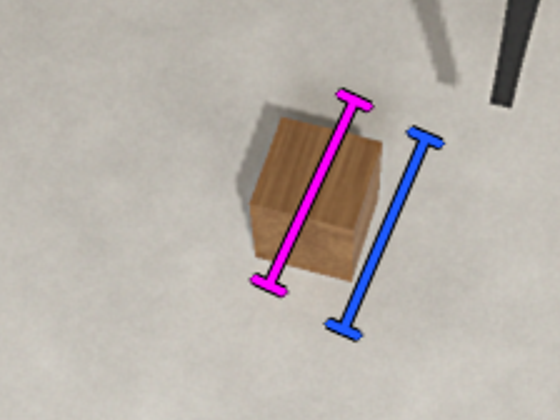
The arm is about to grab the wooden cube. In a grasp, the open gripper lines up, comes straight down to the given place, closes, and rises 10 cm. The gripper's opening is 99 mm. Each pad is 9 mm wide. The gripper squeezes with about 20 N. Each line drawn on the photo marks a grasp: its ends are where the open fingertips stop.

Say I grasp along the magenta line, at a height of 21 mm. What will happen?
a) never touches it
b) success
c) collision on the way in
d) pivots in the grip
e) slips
b
